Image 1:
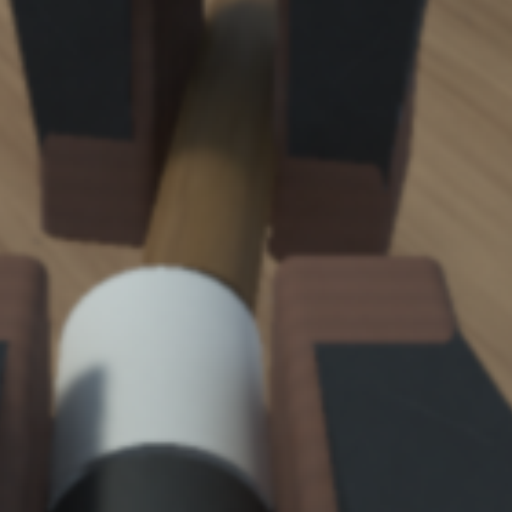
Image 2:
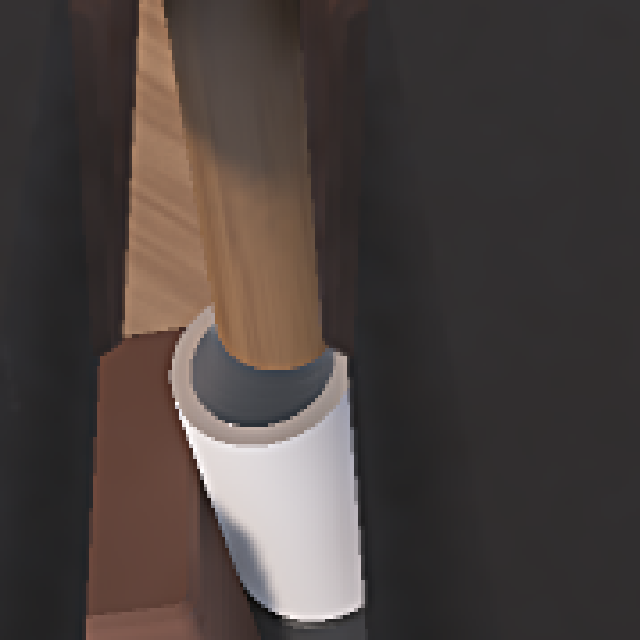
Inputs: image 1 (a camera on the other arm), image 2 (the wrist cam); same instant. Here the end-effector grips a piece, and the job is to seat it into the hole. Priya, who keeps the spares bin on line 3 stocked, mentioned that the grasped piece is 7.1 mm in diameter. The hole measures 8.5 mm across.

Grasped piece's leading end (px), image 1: [190, 322]
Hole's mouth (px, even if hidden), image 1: [160, 355]
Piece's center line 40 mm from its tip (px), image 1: [244, 52]
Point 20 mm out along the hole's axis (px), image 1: [161, 191]
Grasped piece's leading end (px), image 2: [277, 316]
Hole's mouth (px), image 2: [262, 361]
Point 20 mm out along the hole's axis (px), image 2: [180, 108]
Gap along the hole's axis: 3.5 mm
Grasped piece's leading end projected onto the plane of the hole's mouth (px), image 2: [290, 357]
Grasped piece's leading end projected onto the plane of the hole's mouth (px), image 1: [191, 355]
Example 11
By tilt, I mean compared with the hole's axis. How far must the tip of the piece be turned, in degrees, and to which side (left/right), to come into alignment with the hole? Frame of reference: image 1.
6.7 degrees, right
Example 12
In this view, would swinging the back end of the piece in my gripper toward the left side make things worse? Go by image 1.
No
